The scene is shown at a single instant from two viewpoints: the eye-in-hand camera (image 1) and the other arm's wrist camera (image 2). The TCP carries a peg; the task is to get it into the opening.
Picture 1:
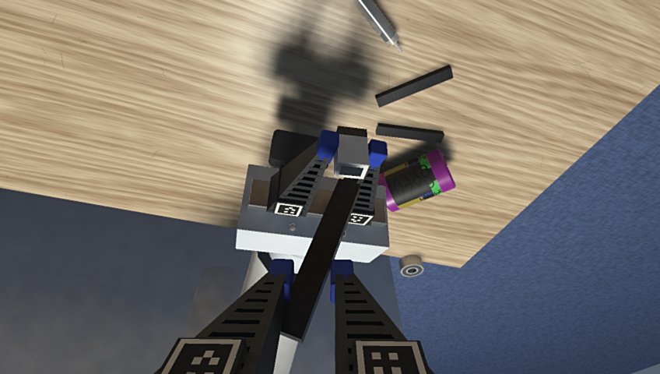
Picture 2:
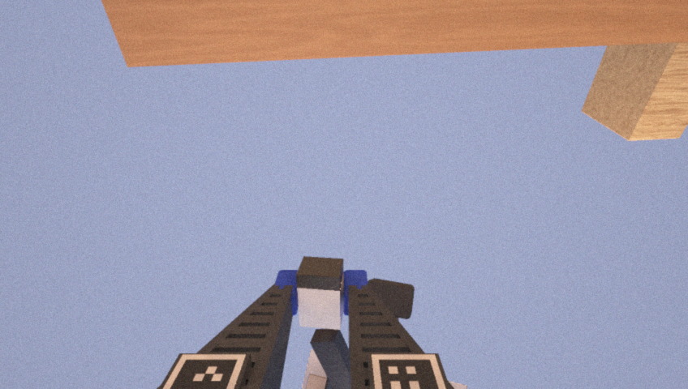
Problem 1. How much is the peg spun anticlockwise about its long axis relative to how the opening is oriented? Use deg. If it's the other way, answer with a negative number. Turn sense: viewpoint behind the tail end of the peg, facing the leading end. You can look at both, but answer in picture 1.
+9.1
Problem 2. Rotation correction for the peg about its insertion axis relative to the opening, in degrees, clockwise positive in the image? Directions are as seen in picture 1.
+9.1
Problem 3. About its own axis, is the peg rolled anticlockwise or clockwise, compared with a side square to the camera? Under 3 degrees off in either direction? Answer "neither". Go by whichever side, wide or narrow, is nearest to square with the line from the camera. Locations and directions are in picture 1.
Anticlockwise
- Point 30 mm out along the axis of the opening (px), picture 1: (352, 226)
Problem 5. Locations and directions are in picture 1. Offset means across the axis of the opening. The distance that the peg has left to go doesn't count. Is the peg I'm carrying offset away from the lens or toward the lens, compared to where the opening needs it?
It's offset away from the lens.
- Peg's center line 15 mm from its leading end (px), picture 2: (337, 362)
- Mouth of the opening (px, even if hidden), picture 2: (322, 317)
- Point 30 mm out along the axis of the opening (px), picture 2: (325, 372)
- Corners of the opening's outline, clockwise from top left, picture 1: (341, 165), (363, 168), (360, 176), (338, 174)
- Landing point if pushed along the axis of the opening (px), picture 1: (349, 172)
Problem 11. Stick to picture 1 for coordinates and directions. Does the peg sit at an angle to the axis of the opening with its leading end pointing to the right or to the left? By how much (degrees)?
18.9 degrees right
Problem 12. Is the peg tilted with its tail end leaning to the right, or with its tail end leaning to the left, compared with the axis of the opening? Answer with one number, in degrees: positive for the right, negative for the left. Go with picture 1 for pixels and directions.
-18.9
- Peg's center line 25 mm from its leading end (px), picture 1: (331, 228)
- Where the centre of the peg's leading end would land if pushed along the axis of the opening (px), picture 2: (323, 320)
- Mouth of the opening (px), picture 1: (351, 171)
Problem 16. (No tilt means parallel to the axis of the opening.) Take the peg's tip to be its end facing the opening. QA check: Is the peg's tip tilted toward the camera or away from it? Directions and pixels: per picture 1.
The tip is tilted 4.7° away from the camera.
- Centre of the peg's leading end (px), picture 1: (349, 185)
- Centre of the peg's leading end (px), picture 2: (324, 335)
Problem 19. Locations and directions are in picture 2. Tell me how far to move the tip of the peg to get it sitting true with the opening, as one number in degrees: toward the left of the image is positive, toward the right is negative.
-19.1°
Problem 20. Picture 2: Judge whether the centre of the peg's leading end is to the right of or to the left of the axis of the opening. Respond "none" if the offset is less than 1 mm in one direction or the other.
none
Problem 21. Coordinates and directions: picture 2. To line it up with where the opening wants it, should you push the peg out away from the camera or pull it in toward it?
Push out
